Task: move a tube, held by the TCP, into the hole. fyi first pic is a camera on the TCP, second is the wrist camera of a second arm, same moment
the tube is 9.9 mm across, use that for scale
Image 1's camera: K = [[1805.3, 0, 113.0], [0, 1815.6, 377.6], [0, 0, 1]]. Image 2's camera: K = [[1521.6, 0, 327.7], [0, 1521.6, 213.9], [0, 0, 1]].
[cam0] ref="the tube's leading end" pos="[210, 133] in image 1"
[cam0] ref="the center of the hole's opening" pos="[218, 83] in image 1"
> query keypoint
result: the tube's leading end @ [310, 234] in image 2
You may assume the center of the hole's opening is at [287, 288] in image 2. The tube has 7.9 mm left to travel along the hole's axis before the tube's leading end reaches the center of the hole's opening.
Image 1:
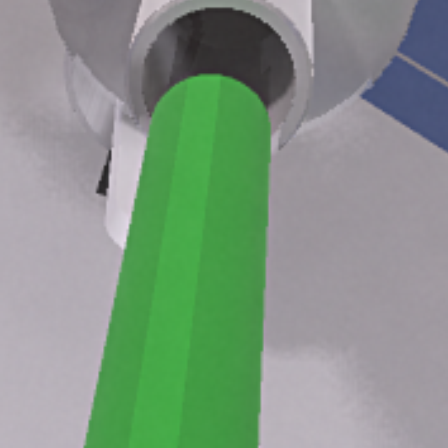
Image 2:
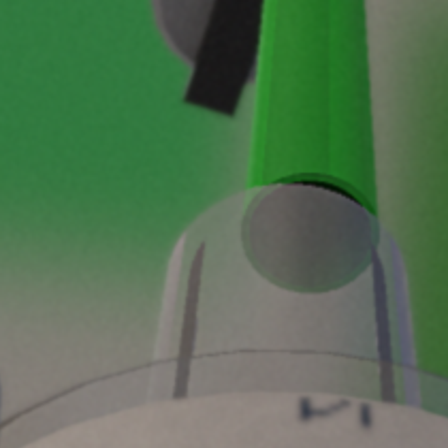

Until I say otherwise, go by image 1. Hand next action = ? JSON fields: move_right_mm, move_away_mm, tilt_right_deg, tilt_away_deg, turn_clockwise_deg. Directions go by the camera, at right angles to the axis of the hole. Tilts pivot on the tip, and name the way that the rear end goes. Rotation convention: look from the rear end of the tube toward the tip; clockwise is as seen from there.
{"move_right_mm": 0.2, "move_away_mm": -1.6, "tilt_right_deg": 0, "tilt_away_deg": -1, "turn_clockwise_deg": 0}
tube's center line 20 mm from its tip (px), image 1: [198, 233]
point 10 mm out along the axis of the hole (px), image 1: [213, 123]
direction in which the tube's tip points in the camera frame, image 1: [0.09, -0.48, 0.87]
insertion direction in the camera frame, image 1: [0.09, -0.47, 0.88]
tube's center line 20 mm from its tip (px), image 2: [312, 115]
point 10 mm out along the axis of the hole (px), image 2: [288, 215]
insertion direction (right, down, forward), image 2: [0.01, 0.48, -0.88]
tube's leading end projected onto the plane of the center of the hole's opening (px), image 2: [310, 292]
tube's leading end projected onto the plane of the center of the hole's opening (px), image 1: [214, 100]
